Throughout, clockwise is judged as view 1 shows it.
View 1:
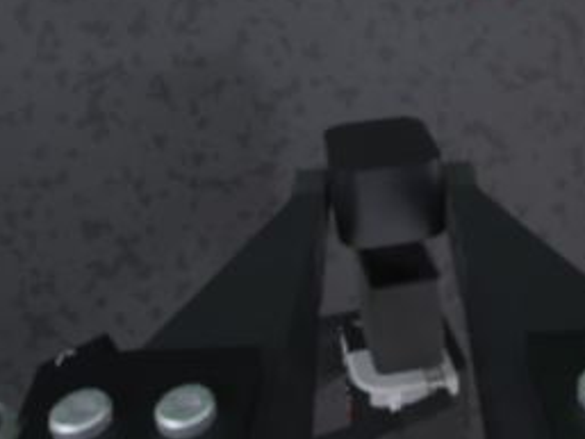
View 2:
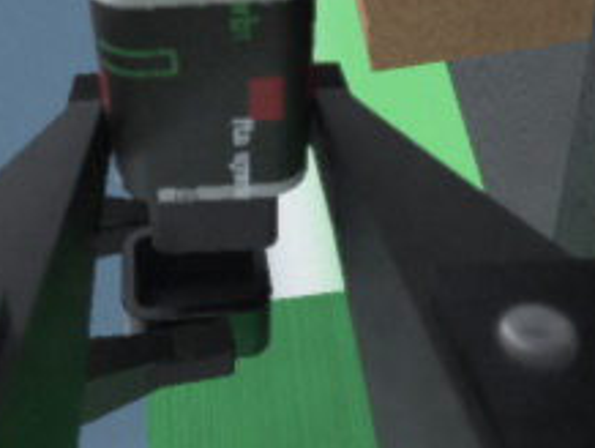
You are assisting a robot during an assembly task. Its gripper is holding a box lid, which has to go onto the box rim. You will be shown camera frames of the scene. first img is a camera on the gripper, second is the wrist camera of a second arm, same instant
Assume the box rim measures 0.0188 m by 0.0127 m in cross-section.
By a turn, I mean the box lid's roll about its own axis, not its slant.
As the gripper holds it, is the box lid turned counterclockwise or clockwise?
counterclockwise
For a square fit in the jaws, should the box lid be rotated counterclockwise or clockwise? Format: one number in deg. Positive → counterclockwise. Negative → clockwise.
-7.2
